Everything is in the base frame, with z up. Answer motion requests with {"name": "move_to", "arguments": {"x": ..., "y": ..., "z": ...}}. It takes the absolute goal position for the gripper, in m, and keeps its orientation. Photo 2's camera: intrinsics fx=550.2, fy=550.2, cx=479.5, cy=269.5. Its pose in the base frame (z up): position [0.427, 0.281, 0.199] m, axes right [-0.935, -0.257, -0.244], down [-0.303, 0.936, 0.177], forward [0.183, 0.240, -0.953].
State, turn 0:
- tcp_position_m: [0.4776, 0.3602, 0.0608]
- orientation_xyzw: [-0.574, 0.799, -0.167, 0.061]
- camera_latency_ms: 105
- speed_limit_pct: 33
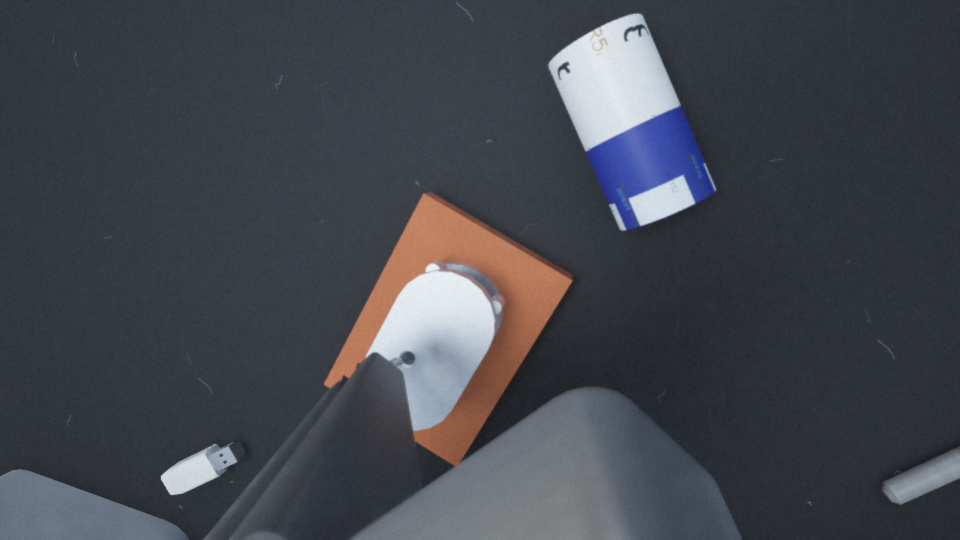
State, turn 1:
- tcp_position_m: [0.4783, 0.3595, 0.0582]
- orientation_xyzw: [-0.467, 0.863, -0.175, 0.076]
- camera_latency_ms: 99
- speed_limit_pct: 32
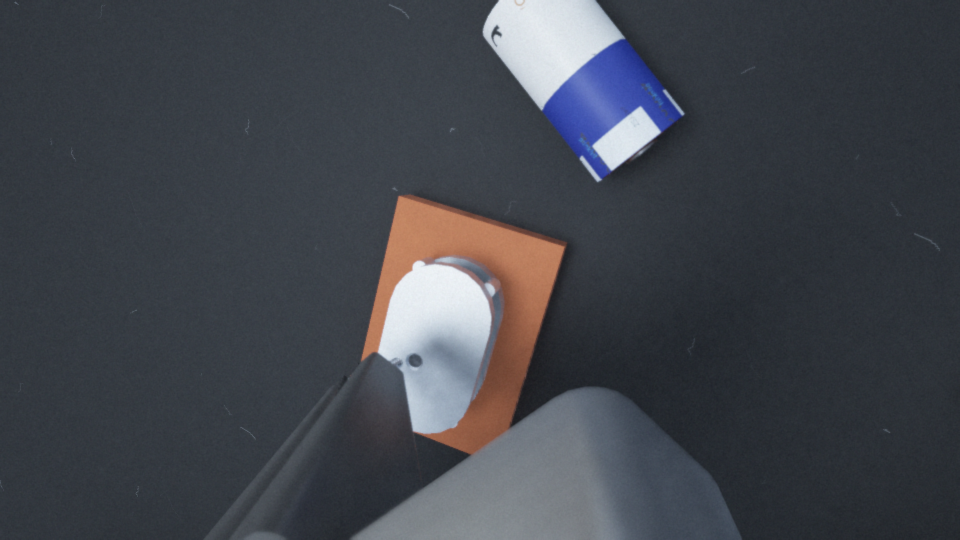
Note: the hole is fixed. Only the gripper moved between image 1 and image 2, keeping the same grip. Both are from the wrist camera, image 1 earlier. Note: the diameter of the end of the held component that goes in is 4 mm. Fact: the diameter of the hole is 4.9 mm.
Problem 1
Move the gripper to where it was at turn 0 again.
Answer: {"name": "move_to", "arguments": {"x": 0.4776, "y": 0.3602, "z": 0.0608}}
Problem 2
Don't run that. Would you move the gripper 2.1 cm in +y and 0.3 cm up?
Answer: {"name": "move_to", "arguments": {"x": 0.4783, "y": 0.3805, "z": 0.0612}}
